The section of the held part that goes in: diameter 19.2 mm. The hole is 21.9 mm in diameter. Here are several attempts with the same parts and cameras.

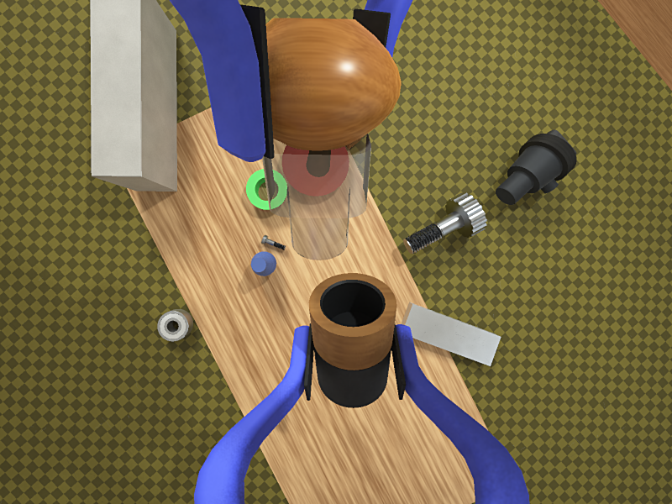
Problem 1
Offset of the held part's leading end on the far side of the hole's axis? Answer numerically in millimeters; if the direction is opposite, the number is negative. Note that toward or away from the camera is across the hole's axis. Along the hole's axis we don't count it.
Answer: 9
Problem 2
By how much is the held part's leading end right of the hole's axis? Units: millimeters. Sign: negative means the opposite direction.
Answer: -11
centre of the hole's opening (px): [352, 301]
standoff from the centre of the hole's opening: 20 mm

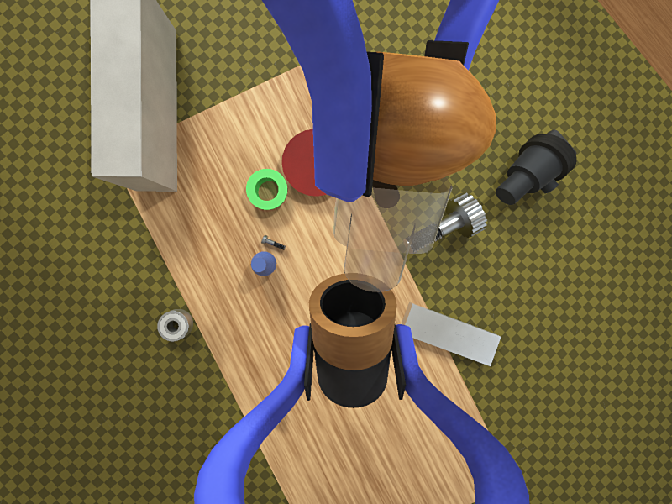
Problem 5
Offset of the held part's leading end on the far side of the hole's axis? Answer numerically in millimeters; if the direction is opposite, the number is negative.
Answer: 1
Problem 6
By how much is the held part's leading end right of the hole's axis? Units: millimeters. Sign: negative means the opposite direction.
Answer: 6
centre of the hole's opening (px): [352, 301]
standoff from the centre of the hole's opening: 13 mm

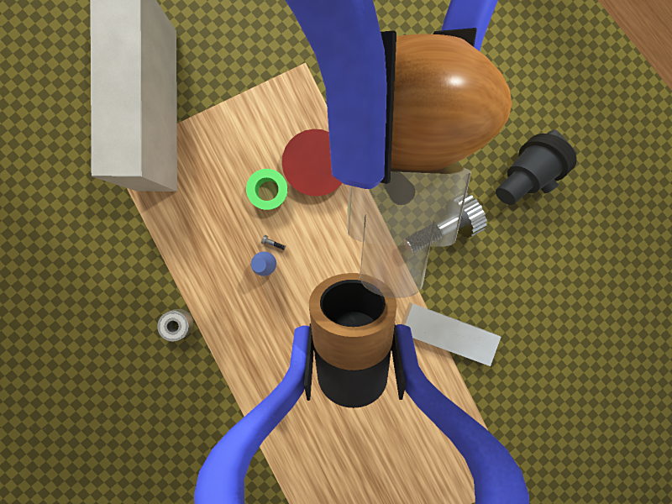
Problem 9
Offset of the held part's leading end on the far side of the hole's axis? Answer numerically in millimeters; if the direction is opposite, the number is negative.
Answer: -6
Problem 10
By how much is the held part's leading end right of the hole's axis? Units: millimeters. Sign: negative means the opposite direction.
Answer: 12
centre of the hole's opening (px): [352, 301]
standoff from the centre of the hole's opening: 16 mm

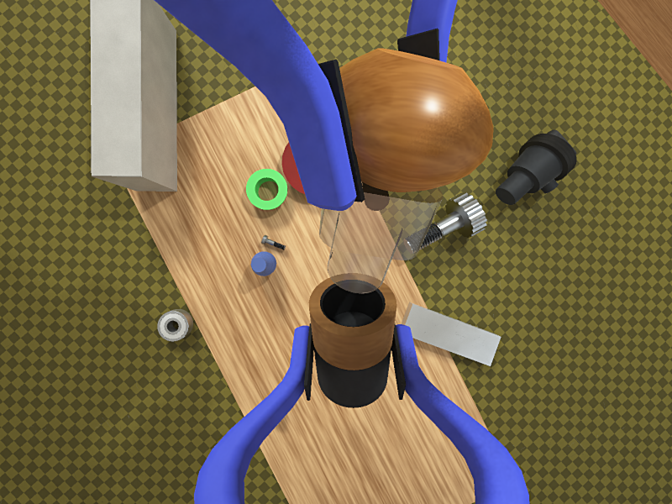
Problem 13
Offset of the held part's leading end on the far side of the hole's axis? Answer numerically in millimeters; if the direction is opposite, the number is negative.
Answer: -1
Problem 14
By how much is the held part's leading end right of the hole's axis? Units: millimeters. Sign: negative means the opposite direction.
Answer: 1
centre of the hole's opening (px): [352, 301]
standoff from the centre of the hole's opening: 14 mm

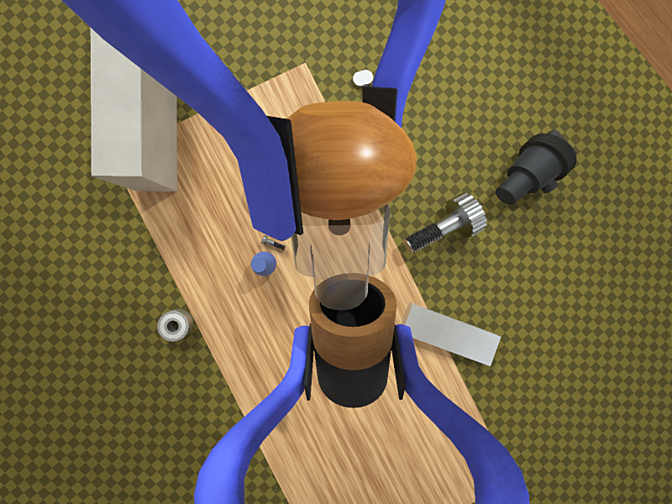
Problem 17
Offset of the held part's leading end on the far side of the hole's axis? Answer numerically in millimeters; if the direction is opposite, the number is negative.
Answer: 3
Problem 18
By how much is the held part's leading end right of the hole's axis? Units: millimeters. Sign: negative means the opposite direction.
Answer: -4
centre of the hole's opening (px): [352, 301]
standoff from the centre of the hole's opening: 2 mm

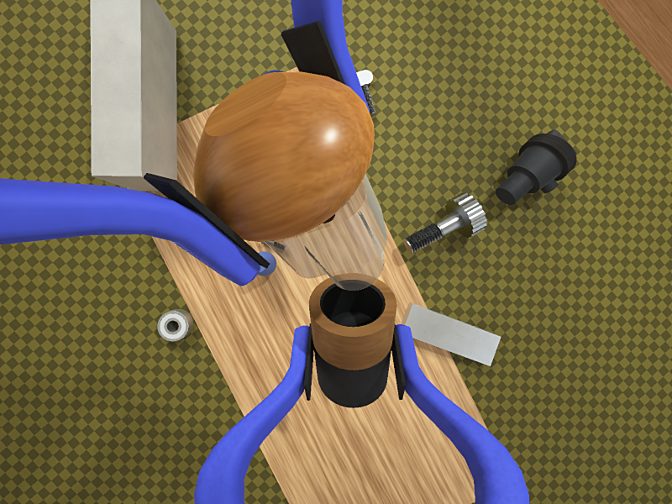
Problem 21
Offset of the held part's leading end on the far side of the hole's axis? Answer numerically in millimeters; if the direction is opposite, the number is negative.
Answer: 2
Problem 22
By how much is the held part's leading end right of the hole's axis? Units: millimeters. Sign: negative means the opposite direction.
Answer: 2
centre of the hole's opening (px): [352, 301]
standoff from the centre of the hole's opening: 14 mm

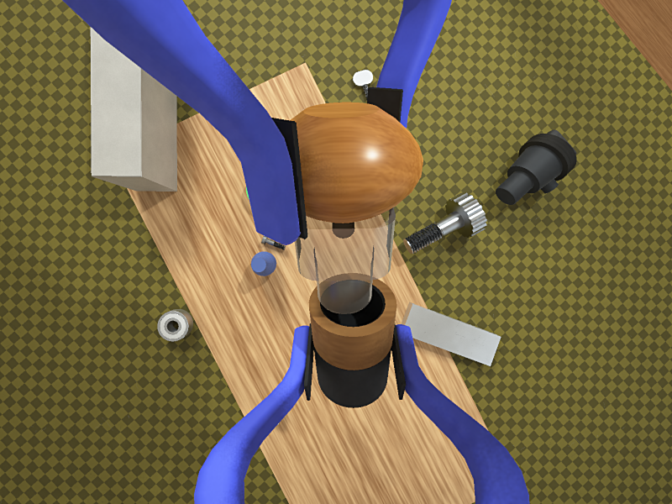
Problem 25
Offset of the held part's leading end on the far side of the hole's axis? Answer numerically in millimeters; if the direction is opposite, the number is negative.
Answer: 1
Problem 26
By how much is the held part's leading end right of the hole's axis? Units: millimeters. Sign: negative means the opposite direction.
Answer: -3
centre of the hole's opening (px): [352, 301]
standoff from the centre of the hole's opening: 2 mm
